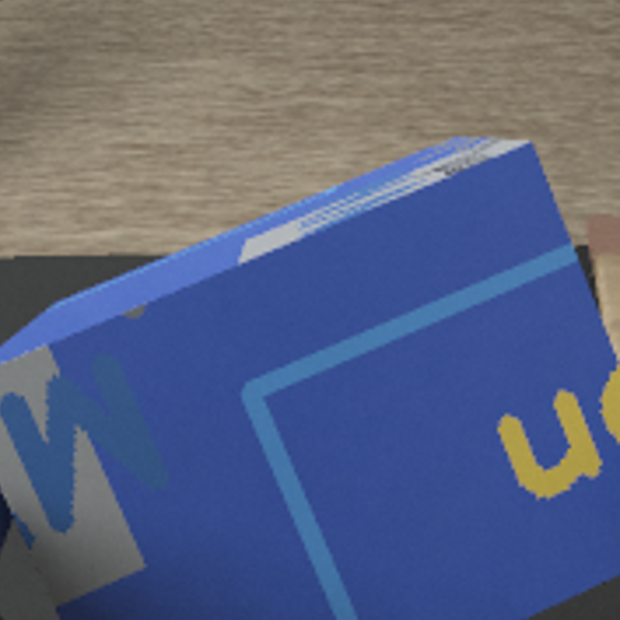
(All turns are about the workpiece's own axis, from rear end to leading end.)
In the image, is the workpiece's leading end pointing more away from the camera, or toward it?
Away
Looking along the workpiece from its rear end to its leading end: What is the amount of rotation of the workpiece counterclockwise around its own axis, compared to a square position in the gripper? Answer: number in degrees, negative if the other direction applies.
+19
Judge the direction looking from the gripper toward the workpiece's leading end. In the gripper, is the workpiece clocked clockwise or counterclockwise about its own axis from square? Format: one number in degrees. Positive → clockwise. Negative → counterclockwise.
-19
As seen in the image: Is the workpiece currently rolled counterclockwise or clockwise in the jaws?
Counterclockwise
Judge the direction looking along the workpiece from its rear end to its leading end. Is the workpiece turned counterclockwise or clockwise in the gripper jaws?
Counterclockwise
